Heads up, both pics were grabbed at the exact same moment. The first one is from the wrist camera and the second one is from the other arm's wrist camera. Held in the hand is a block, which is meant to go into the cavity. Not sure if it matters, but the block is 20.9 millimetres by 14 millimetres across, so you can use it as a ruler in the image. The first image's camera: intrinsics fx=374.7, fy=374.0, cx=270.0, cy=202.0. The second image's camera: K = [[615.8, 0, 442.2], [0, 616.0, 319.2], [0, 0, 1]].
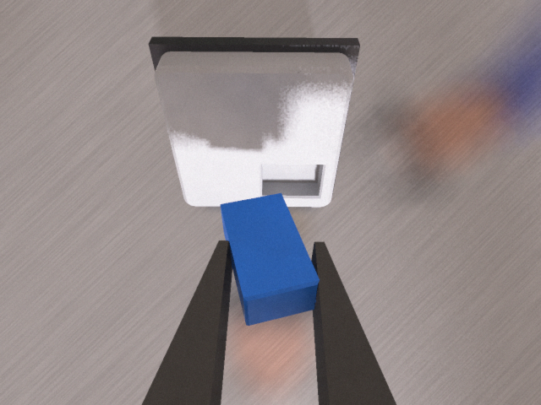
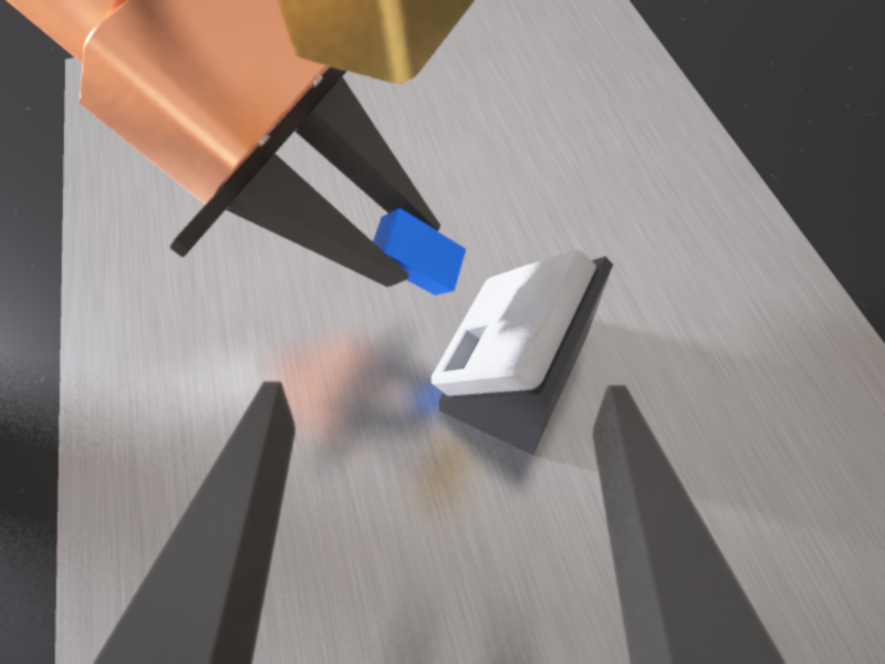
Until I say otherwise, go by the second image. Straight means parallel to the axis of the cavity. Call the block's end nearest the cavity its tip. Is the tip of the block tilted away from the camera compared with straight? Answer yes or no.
yes

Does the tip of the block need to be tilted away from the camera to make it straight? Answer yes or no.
no

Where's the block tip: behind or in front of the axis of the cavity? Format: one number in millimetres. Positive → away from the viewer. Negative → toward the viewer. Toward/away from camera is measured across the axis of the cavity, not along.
-7

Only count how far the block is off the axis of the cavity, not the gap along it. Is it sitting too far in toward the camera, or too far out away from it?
Too far in toward the camera

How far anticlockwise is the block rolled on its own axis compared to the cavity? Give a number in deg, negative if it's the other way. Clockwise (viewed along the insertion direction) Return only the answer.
0

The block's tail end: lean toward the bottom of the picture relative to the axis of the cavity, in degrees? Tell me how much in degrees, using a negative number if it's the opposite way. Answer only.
11

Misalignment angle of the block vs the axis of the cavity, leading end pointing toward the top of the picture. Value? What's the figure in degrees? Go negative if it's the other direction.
11

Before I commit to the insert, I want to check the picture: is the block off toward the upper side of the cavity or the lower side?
It's off toward the upper side in the picture.

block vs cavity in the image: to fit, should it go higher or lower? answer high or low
low
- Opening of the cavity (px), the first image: (291, 182)
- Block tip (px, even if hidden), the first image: (251, 211)
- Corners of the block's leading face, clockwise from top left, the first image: (222, 203), (278, 193), (278, 219), (225, 229)
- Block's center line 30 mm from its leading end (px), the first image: (274, 281)
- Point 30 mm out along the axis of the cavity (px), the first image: (294, 237)
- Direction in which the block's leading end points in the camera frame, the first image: [-0.26, -0.66, 0.71]
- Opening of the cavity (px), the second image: (464, 347)
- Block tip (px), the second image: (451, 273)
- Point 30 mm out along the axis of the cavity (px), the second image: (418, 308)
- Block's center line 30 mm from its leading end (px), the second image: (397, 242)
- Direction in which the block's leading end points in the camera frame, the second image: [0.76, 0.39, 0.52]
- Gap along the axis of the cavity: 32 mm
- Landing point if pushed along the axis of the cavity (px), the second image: (499, 316)
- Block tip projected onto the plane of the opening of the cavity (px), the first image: (254, 152)

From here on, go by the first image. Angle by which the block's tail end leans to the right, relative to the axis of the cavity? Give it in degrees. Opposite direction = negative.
15

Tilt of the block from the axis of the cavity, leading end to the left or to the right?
Left
